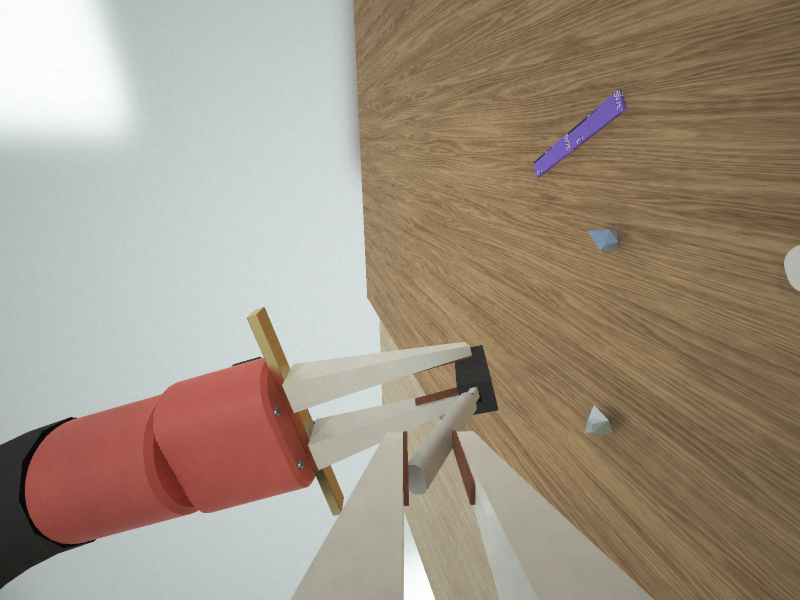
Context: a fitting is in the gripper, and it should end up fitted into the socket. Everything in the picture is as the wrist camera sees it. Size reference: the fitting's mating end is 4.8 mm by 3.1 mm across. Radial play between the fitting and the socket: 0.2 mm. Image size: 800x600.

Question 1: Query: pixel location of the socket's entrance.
(477, 398)
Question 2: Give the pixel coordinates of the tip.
(475, 392)
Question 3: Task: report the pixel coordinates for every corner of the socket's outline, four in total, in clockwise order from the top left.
(472, 394), (480, 393), (482, 402), (475, 403)
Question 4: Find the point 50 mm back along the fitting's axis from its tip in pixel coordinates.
(442, 439)
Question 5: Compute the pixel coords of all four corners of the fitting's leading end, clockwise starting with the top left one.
(470, 387), (477, 386), (479, 396), (473, 397)
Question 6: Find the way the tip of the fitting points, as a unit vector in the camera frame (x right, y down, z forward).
[0.41, -0.12, 0.90]
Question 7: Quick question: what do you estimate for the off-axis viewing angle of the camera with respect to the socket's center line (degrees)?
33°
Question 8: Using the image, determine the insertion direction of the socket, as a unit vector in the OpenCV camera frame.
[0.10, -0.32, 0.94]
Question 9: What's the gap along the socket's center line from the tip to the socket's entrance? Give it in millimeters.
4.2 mm
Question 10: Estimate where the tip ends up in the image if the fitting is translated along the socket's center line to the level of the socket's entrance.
(474, 387)
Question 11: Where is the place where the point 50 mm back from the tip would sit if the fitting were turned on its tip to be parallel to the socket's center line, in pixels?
(487, 470)
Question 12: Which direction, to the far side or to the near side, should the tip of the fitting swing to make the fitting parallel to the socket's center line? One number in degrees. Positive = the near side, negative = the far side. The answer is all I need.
+15
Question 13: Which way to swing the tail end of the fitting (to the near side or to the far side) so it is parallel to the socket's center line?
far side
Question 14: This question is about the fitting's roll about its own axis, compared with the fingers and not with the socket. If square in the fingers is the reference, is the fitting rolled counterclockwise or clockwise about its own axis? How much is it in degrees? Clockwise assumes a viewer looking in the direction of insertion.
Can't tell exactly from this view: probably between 3° clockwise and 25° counterclockwise. A closer look or another angle would help.
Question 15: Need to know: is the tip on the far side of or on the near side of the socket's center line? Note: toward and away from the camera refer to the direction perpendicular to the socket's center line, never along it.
near side
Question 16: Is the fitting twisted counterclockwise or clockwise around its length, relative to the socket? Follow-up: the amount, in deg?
Can't tell exactly from this view: somewhere between 0° and 28° counterclockwise. A closer look or another angle would help.
